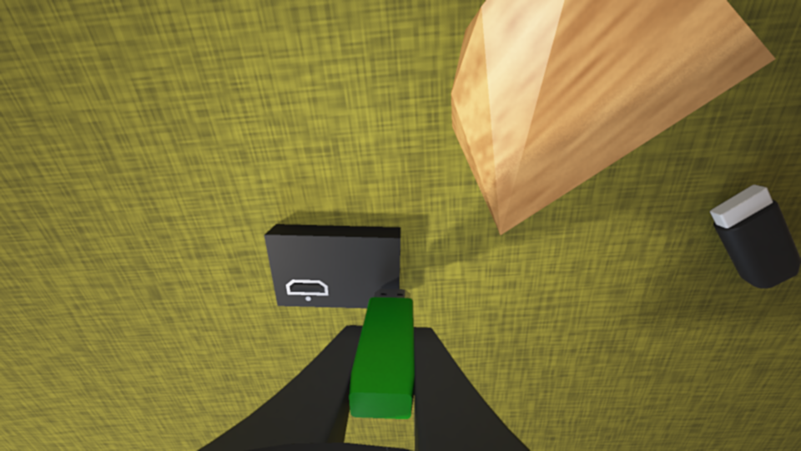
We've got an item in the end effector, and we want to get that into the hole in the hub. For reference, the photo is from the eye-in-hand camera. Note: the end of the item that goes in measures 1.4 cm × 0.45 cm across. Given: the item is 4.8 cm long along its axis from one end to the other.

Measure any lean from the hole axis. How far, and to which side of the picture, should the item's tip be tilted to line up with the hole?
2° to the left
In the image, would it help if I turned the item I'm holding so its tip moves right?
No
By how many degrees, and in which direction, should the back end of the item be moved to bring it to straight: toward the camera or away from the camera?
5°, away from the camera
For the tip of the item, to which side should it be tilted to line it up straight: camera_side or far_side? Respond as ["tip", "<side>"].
["tip", "camera_side"]
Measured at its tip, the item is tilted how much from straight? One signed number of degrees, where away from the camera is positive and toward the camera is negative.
+5°
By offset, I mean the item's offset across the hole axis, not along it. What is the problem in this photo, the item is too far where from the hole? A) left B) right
B
